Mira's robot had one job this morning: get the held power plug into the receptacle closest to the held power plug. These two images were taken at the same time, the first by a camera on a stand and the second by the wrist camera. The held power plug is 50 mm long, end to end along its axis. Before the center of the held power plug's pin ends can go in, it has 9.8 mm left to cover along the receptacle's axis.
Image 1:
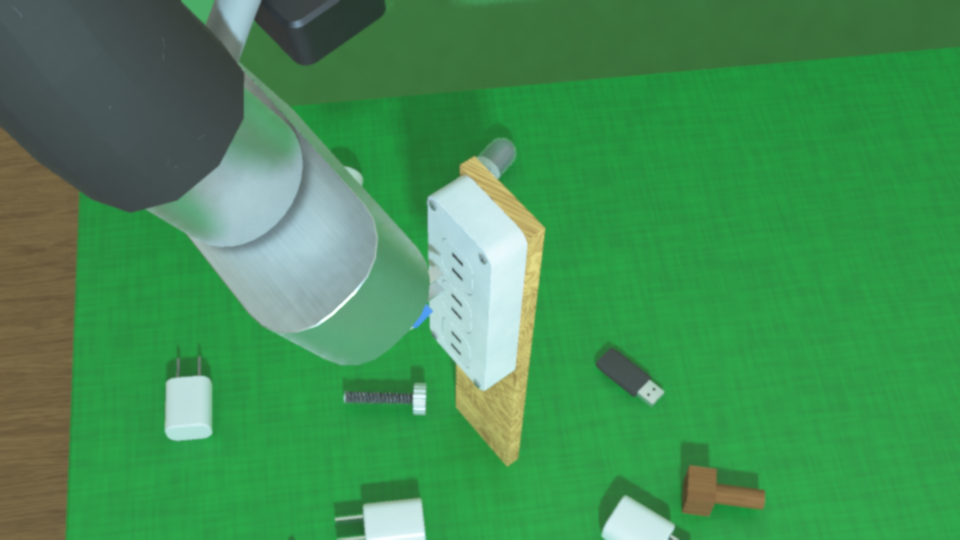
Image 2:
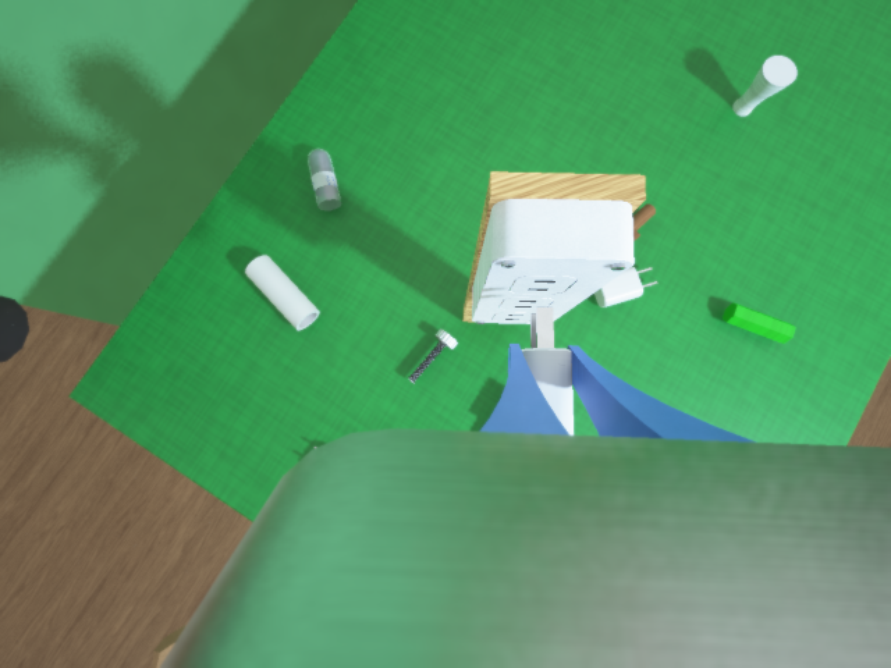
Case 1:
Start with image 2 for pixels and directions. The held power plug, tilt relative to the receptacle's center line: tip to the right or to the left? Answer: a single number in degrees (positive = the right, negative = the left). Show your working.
Tip at (541, 310)
30 mm back along its center line: (542, 386)
If it were straight, that would be at (541, 386)
The difference has a component of 1.0 px to the right
At about 2.64 px/mm, that's 1.0 / 2.64 = 0.4 mm
Its tail end leans asin(0.4 / 30) = 1° that way, so its tip points to the left
Final answer: -1
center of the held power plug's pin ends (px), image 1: (440, 278)
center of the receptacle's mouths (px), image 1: (457, 266)
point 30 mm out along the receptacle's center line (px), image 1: (405, 300)
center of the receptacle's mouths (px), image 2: (541, 285)
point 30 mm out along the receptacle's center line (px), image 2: (541, 360)
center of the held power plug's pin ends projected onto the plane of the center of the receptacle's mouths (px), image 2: (541, 285)
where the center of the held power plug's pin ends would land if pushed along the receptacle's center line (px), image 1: (457, 267)
